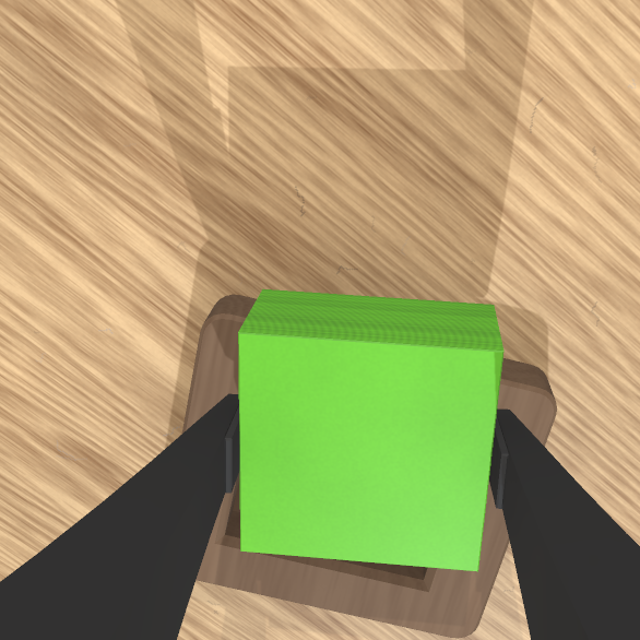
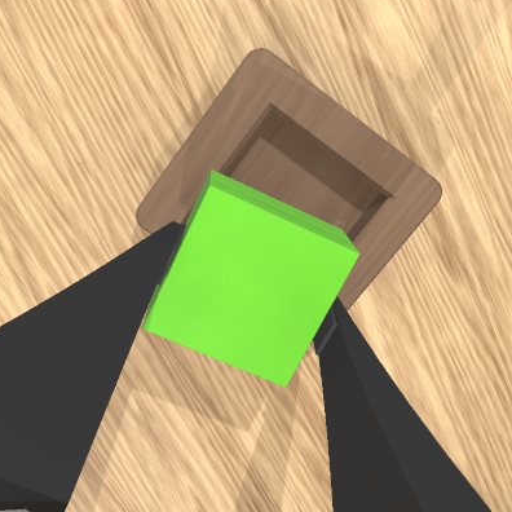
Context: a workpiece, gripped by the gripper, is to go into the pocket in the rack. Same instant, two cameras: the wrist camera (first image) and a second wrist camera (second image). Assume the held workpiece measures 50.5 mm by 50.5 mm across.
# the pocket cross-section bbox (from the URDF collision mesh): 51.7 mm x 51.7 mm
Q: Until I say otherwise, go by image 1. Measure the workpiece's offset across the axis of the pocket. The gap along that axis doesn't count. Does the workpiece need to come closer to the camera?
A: No.
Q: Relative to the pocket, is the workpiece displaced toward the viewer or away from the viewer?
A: Toward the viewer
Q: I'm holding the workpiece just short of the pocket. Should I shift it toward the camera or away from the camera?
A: I should shift it away from the camera.
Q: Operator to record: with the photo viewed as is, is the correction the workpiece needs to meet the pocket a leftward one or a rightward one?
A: Leftward
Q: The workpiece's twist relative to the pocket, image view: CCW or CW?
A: CCW
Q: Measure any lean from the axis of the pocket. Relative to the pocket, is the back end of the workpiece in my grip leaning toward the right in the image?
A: No
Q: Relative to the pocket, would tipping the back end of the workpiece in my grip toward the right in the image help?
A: Yes
